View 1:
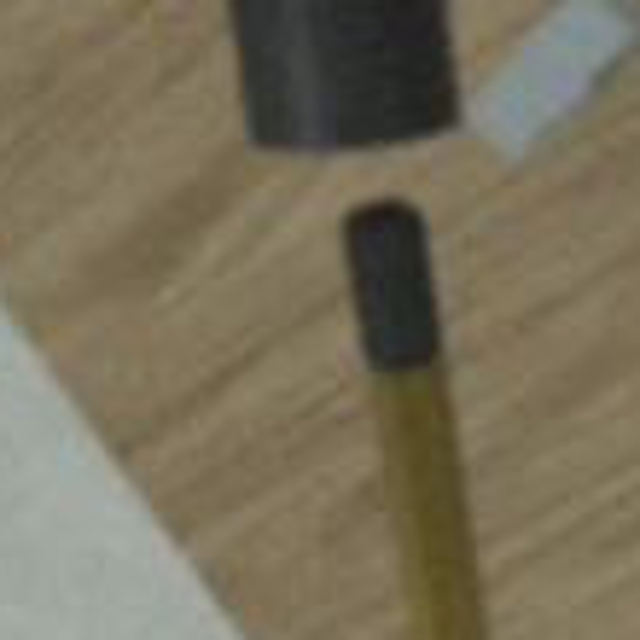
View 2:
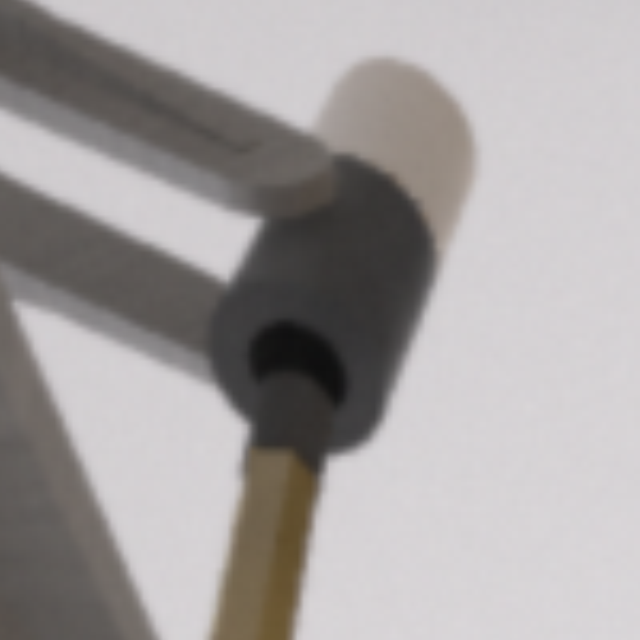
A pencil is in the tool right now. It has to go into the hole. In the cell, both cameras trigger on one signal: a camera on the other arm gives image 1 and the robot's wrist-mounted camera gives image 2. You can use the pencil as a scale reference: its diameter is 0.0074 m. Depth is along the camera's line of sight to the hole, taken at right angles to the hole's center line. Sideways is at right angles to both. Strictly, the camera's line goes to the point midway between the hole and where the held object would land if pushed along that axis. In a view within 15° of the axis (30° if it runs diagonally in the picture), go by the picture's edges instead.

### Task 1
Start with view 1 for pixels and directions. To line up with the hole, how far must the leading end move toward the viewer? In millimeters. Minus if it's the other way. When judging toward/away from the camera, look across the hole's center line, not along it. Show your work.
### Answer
View 1: leading end at (380, 209), hole at (357, 129)
View 2: leading end at (295, 404), hole at (298, 371)
Let g be the gap along the axis, d the offset away from view 1's camera, and s the offset to the right in view 1
s ≈ 1.0 mm
In view 1 it looks 7.4 mm out along the axis: 0.98 g - 0.2 d = 7.4
In view 2 it looks 1.0 mm across the axis (right is positive): 0.98 d - 0.18 s = 1.0
Solving: g = 7.8 mm, d = 1.2 mm
Answer: 1.2
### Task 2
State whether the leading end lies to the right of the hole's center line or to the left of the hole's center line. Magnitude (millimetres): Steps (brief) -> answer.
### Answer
Leading end at (380, 209), hole at (357, 129)
Gap along the axis ≈ 7.8 mm
Pushed straight in, it lands at (369, 125)
Its miss has a component of 12.5 px to the right
Scale that way ≈ 11.97 px/mm
Offset = 12.5 / 11.97 = 1.0 mm
Answer: 1.0 mm right
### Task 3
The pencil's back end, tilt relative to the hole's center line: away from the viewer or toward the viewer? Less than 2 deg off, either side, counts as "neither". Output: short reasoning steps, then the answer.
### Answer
Leading end at (380, 209)
30 mm back along its center line: (427, 493)
If it were straight, that would be at (419, 510)
The difference has a component of 13.8 px away from the viewer
At about 4.14 px/mm, that's 13.8 / 4.14 = 3.3 mm
Its back end leans asin(3.3 / 30) = 6° that way, so its leading end points toward the viewer
Answer: Away
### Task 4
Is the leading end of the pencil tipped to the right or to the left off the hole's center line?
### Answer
Left
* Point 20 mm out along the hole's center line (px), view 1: (385, 341)
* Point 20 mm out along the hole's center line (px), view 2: (253, 471)
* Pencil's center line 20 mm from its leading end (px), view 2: (274, 513)
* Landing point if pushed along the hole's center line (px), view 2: (312, 367)
